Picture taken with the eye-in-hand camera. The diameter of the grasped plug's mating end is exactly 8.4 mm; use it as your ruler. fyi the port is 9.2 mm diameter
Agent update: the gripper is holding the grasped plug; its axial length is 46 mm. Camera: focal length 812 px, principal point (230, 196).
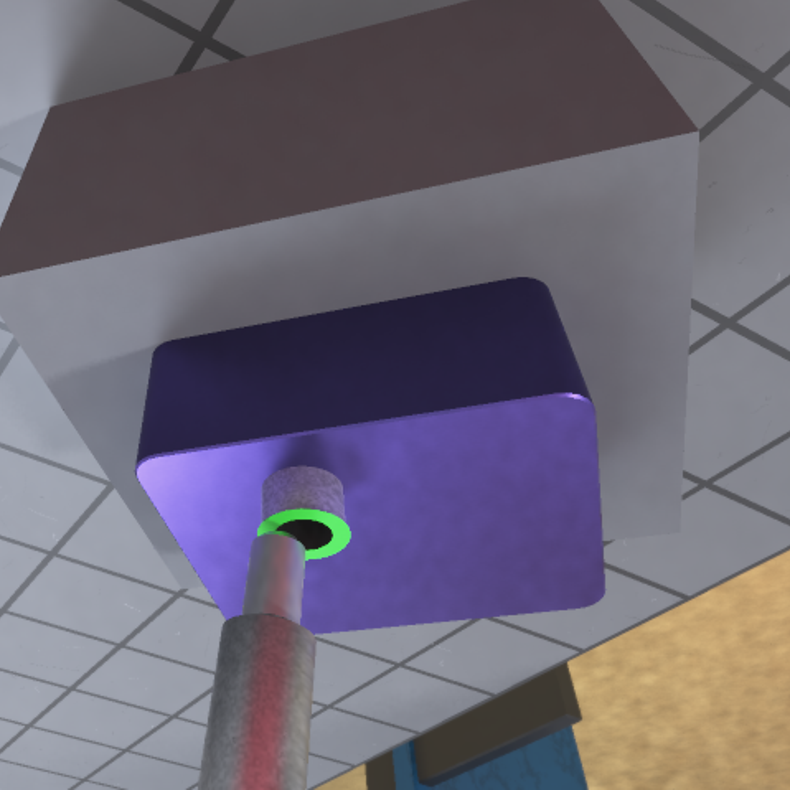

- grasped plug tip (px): (279, 540)
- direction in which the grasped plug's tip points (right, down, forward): [0.15, -0.64, 0.75]
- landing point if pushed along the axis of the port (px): (279, 526)
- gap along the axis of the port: 2.3 mm
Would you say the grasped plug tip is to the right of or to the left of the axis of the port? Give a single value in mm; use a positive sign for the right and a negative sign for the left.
-3.8
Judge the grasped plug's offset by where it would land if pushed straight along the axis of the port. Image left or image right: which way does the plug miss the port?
Image left
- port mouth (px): (303, 534)
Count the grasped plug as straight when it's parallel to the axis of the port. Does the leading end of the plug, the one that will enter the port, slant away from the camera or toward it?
toward
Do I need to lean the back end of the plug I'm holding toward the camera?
Yes.
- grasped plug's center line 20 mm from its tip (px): (263, 682)
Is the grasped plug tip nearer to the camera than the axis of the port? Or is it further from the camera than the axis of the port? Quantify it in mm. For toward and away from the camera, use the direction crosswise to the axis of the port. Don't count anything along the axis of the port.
2.3 mm nearer
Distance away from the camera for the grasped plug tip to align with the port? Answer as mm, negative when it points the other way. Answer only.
2.3
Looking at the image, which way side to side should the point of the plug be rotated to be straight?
Left
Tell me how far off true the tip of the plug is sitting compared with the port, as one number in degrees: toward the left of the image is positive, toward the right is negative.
-7°
